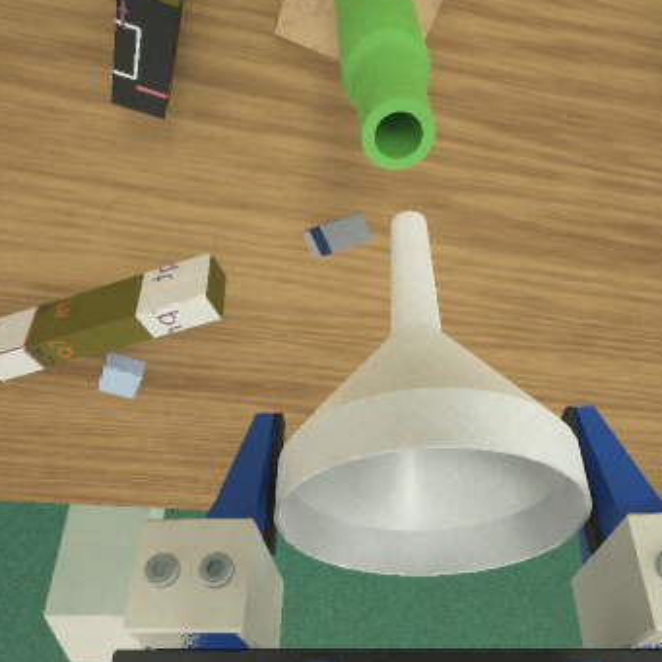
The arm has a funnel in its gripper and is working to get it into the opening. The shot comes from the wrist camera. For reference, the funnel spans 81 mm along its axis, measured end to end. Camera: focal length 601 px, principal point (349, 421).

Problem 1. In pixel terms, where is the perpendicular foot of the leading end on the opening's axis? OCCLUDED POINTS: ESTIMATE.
(409, 193)
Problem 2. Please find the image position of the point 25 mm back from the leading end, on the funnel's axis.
(413, 298)
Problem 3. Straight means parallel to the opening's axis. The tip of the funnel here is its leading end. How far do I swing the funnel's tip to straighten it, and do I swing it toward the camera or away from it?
1.5°, away from the camera
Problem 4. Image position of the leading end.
(408, 225)
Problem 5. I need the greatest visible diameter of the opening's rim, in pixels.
50
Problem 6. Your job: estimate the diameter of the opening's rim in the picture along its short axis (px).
45
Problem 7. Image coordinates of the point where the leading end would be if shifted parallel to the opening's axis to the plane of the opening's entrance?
(398, 168)
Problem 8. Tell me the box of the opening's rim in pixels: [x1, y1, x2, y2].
[374, 111, 422, 158]
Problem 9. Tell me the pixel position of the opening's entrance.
(398, 135)
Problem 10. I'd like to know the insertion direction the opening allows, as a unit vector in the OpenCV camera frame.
[-0.06, -0.81, 0.58]
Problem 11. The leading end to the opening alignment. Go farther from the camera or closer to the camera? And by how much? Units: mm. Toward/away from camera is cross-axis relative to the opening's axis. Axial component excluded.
9.1 mm closer
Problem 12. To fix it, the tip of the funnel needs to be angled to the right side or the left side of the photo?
It needs to be angled to the left side.
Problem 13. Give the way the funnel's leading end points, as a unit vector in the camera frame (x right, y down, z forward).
[0.01, -0.84, 0.55]
